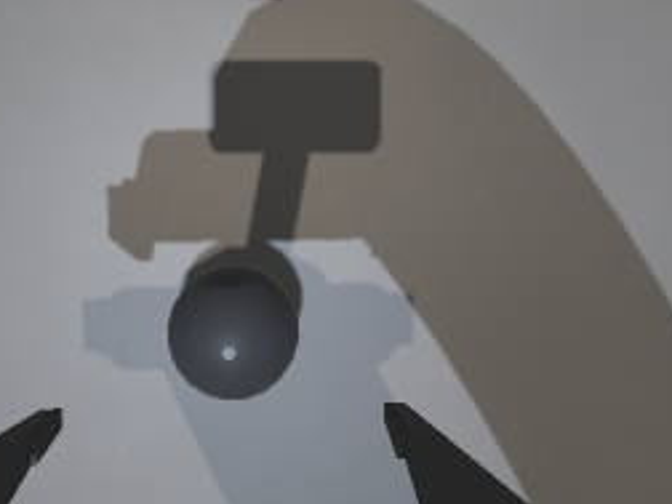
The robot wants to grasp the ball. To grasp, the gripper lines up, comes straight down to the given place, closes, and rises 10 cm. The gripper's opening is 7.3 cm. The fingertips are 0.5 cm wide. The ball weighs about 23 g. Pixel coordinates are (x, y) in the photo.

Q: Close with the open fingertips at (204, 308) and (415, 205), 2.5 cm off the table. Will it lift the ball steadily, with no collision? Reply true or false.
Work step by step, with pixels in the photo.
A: Way in: a finger hits the ball at (200, 328).
Answer: false
